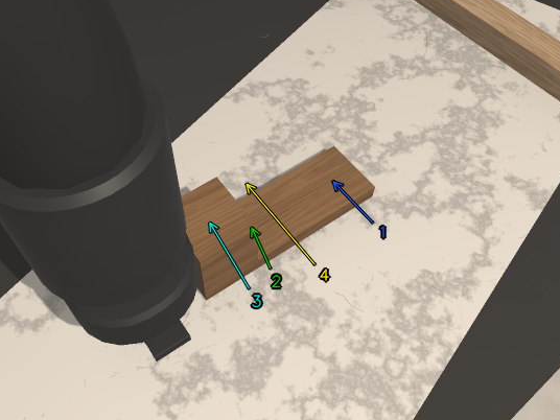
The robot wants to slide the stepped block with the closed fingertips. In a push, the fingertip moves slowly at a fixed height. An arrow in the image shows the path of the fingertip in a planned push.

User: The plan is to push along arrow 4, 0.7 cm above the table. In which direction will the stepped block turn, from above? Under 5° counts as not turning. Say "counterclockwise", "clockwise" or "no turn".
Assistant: counterclockwise
